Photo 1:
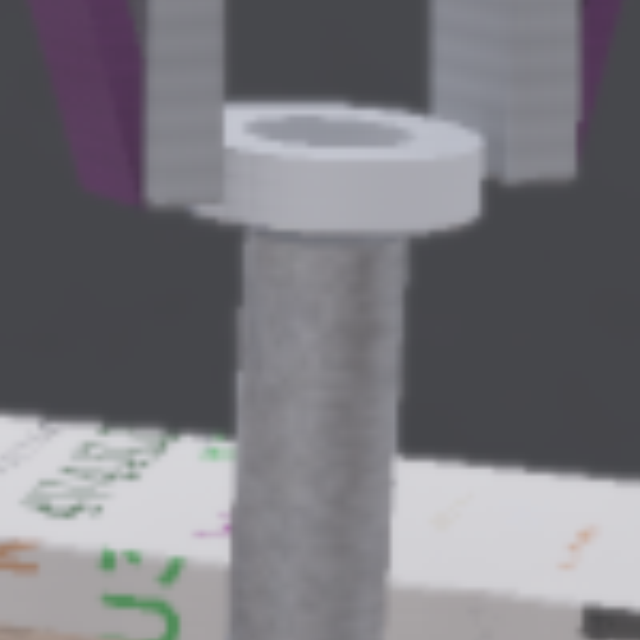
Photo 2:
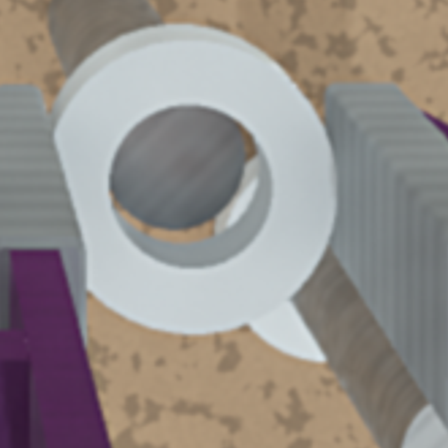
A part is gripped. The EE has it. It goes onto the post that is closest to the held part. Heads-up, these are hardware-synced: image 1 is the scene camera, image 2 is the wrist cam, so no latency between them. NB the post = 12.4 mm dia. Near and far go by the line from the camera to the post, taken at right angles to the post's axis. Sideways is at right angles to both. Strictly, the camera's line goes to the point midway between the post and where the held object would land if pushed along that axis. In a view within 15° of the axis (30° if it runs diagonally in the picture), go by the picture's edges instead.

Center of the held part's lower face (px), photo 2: [179, 163]
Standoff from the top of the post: 2.0 mm
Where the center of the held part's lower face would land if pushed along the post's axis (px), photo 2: [176, 156]
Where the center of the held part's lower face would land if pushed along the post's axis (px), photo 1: [323, 229]

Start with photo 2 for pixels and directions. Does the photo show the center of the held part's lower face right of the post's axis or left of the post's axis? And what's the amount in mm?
0.2 mm right

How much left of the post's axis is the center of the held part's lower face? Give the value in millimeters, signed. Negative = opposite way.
-0.2
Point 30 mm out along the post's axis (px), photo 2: [246, 291]
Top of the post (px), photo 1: [326, 229]
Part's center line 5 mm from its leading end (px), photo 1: [329, 140]
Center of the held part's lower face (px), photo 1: [325, 205]

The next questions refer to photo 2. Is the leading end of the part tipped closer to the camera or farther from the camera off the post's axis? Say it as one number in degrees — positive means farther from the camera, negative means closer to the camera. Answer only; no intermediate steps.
-1
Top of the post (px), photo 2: [173, 157]
